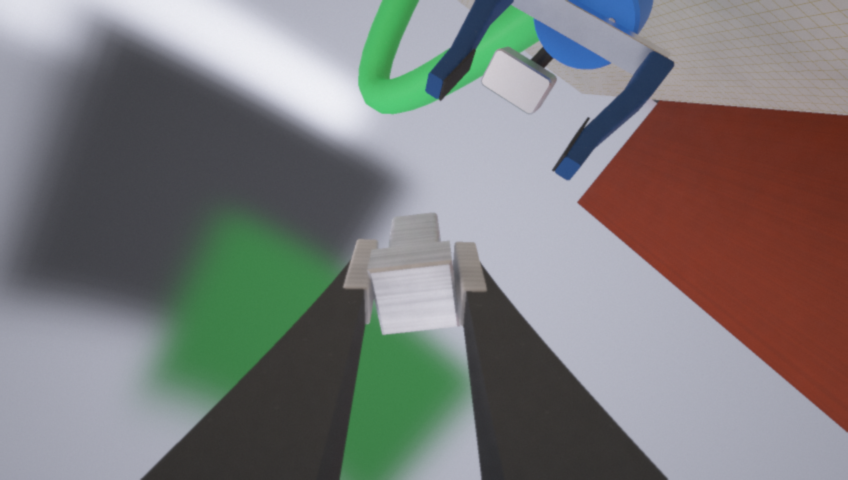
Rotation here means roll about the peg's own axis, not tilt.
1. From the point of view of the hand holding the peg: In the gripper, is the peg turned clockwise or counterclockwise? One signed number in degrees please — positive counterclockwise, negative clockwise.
9

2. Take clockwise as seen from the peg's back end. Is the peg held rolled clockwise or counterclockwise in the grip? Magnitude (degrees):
Counterclockwise, 9 degrees

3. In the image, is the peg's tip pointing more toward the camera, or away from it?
Away

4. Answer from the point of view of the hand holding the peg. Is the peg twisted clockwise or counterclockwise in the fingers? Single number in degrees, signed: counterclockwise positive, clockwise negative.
9
